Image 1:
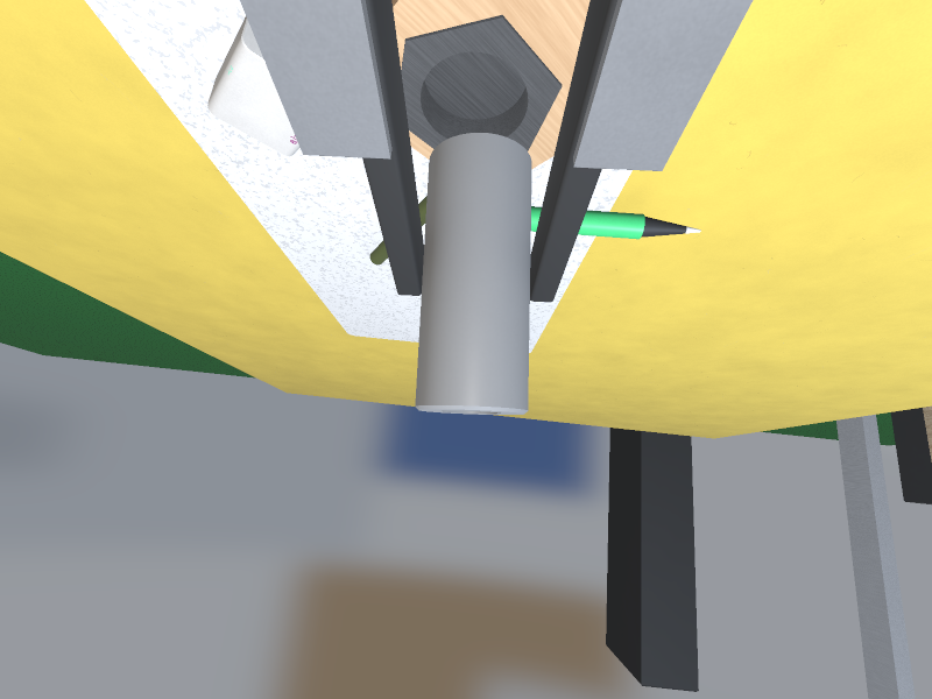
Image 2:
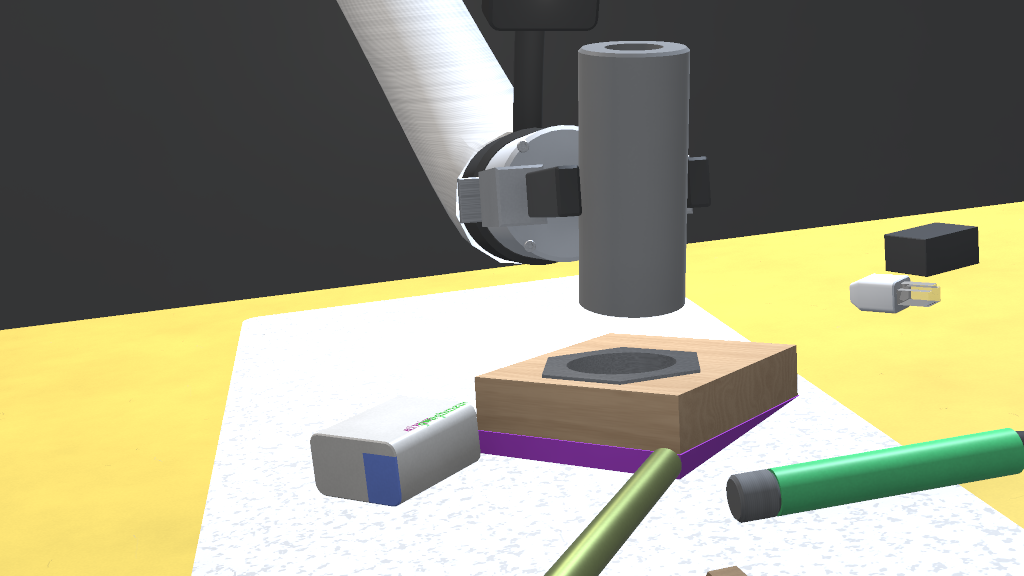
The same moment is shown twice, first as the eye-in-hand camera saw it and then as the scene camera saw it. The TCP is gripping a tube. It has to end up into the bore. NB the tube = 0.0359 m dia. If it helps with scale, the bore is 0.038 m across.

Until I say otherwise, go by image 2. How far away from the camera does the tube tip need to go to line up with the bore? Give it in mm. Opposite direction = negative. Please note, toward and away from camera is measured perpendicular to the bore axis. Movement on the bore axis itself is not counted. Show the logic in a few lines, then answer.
Image 2: tip at (631, 301), bore at (621, 363)
Image 1: tip at (480, 166), bore at (474, 104)
Let g be the gap along the axis, d the offset away from image 2's camera, and s the offset to the right in image 2
s ≈ 4.5 mm
In image 2 it looks 20.7 mm out along the axis: 0.98 g + 0.19 d = 20.7
In image 1 it looks 18.8 mm out along the axis: 0.66 g - 0.73 d + 0.16 s = 18.8
Solving: g = 22.1 mm, d = -4.8 mm
So: +4.8
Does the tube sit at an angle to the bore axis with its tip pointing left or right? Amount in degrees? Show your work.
Tip at (631, 301)
50 mm back along its center line: (633, 156)
If it were straight, that would be at (625, 153)
The difference has a component of 7.0 px right
At about 3.03 px/mm, that's 7.0 / 3.03 = 2.3 mm
Its rear end leans asin(2.3 / 50) = 3° that way, so its tip points left
So: 3 degrees left
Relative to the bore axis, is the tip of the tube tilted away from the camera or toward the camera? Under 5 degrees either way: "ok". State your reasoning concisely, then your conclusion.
If it were straight, the tube would be seen about 81° from end-on
It's seen about 73° from end-on
Its rear end leans 81 - 73 = 8° toward the camera, so its tip points away from the camera
So: away
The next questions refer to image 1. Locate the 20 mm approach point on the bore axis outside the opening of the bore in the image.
(471, 149)
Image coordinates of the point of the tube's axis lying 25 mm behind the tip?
(477, 233)
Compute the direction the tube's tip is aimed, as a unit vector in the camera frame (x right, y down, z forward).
[0.04, -0.99, 0.16]
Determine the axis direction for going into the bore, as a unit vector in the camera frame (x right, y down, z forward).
[0.05, -0.95, 0.32]
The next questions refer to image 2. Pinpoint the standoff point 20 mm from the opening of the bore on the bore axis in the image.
(618, 305)
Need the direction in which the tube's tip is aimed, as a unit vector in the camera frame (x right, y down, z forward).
[0.02, 0.96, 0.29]
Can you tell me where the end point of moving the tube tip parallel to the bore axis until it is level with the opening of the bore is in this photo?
(634, 365)
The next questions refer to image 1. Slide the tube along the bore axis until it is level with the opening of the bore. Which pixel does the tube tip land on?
(482, 117)
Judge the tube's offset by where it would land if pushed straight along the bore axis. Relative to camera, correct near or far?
Near
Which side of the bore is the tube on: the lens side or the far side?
the far side
